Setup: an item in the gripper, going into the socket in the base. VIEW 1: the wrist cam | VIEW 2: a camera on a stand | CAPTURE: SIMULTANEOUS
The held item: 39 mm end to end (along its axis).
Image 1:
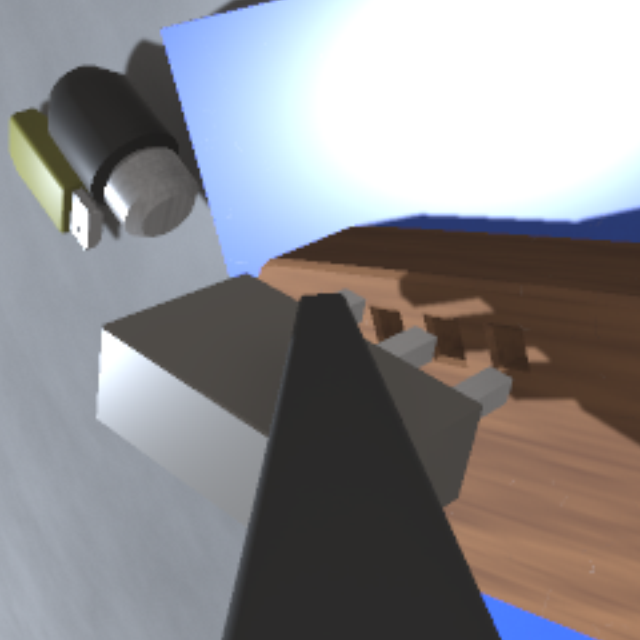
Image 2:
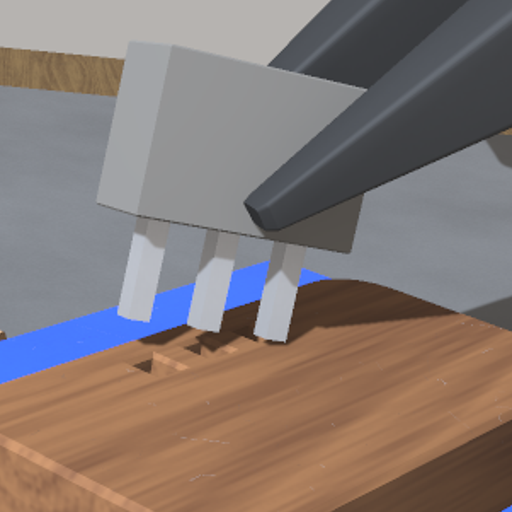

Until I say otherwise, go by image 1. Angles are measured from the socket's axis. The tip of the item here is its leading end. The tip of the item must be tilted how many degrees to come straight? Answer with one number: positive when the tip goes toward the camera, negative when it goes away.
+15°
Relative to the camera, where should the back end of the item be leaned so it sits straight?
Away from the camera
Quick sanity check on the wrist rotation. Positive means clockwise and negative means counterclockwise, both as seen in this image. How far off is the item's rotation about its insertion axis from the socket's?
25°
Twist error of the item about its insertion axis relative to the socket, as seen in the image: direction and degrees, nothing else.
clockwise 25°
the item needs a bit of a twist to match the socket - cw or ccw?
ccw
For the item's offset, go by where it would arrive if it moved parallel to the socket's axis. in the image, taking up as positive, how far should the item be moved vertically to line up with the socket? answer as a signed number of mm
-1 mm
